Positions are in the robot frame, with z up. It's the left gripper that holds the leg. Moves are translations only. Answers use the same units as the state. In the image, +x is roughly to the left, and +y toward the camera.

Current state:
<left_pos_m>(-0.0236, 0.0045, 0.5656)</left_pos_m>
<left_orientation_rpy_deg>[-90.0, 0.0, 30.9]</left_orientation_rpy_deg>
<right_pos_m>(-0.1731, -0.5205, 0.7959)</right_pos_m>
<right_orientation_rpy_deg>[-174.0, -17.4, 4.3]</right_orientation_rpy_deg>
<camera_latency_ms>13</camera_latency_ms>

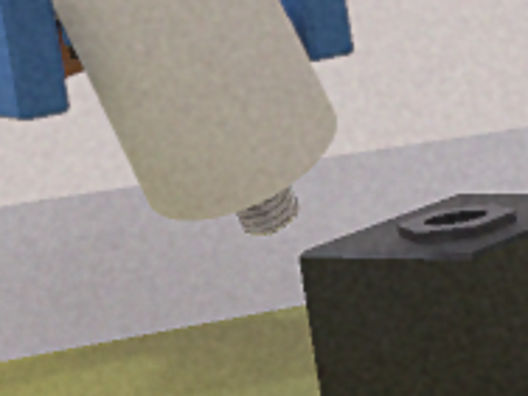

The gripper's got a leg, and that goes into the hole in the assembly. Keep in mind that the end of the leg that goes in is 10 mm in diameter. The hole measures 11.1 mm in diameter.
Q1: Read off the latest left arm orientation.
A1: [-90.0, 0.0, 30.9]
